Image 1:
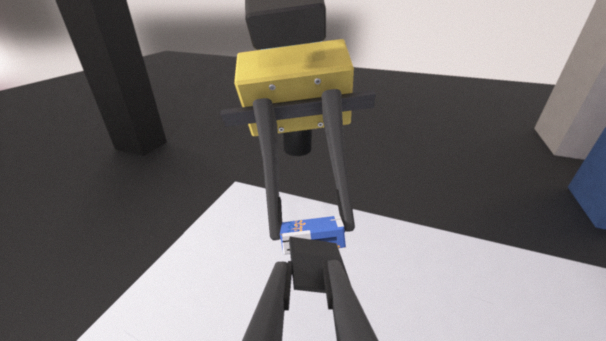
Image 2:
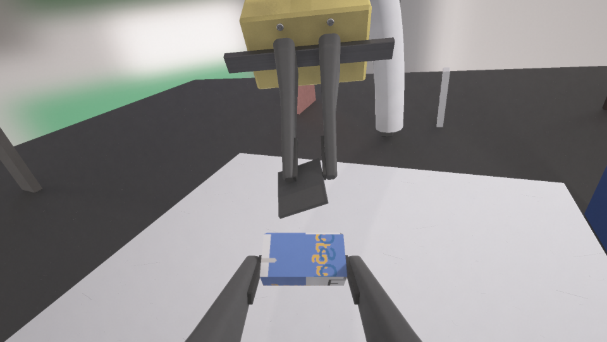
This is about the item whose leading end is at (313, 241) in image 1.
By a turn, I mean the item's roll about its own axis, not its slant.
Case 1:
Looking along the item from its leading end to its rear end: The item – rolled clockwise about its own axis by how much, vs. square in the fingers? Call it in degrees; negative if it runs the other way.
-16
